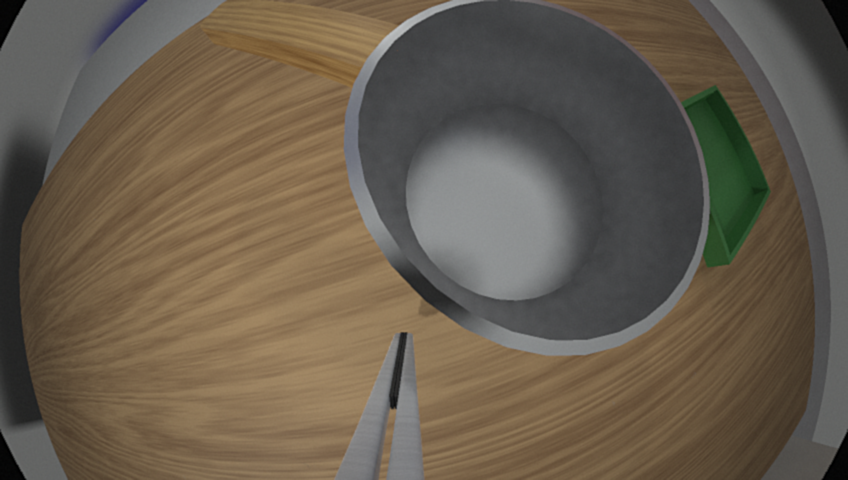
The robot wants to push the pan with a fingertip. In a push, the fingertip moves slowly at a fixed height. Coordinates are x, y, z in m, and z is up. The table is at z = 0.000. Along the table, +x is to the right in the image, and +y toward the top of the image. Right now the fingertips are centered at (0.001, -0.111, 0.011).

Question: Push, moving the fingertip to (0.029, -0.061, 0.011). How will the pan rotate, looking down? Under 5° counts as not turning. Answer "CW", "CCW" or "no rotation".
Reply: no rotation

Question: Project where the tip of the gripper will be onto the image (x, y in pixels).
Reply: (476, 209)

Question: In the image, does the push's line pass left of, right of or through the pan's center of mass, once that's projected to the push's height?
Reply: Through it
